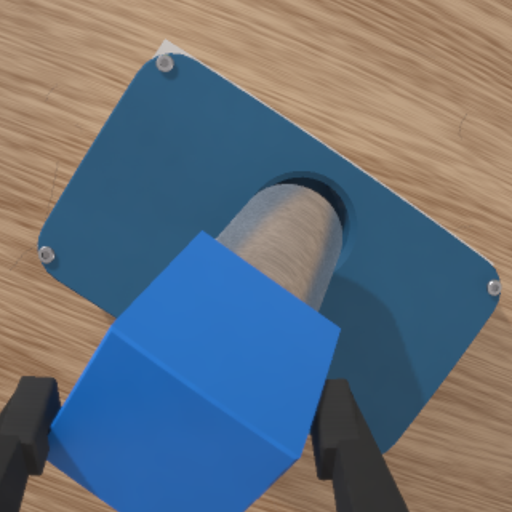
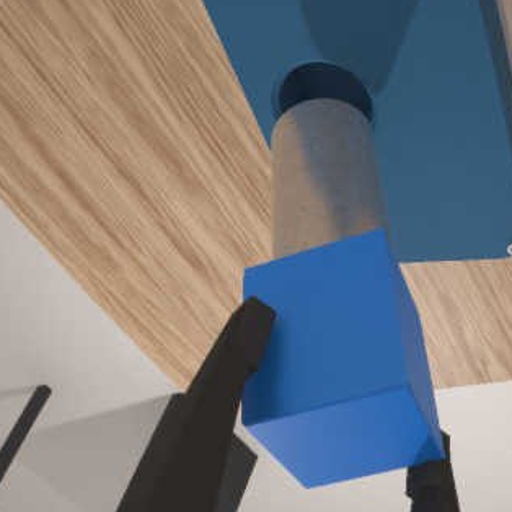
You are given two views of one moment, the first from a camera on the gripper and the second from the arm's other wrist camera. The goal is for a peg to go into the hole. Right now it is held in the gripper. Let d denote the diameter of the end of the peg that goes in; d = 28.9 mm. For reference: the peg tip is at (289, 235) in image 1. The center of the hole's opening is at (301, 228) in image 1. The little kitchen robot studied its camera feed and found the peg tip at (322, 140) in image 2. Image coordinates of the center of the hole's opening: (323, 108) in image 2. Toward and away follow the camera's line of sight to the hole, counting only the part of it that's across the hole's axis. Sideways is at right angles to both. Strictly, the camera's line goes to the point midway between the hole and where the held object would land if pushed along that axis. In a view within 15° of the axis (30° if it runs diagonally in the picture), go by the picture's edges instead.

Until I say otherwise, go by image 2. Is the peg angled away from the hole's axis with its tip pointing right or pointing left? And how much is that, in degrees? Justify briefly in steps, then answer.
Tip at (322, 140)
50 mm back along its center line: (333, 267)
If it were straight, that would be at (260, 257)
The difference has a component of 69.5 px right
At about 4.27 px/mm, that's 69.5 / 4.27 = 16.3 mm
Its rear end leans asin(16.3 / 50) = 19° that way, so its tip points left
Answer: 19 degrees left
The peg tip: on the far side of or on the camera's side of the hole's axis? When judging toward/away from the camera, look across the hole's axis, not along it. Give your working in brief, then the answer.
Tip at (322, 140), hole at (323, 108)
Gap along the axis ≈ 12.8 mm
Pushed straight in, it lands at (334, 117)
Its miss has a component of 2.9 px away from the camera
Scale that way ≈ 2.7 px/mm
Offset = 2.9 / 2.7 = 1.1 mm
Answer: Far side
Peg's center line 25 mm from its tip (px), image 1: (268, 271)
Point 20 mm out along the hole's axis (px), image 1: (309, 240)
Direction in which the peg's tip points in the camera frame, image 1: [0.29, -0.35, 0.89]
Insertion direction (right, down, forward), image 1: [0.00, -0.18, 0.98]
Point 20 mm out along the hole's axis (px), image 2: (302, 144)
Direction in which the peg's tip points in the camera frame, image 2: [-0.08, -0.80, 0.60]
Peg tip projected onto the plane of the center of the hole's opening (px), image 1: (285, 227)
